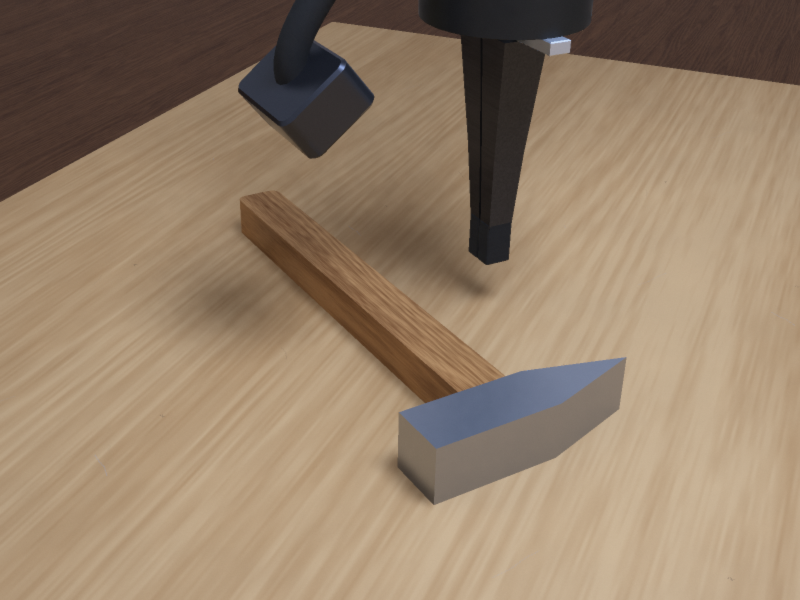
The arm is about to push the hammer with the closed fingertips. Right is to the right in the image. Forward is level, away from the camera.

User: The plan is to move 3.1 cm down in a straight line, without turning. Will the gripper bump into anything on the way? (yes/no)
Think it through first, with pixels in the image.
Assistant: Path of the gripper's tip: [488, 255] to [484, 309]
Height above the table: 2.3 cm to -0.8 cm
After 2.4 cm, a finger hits the table at [487, 287].
Answer: yes
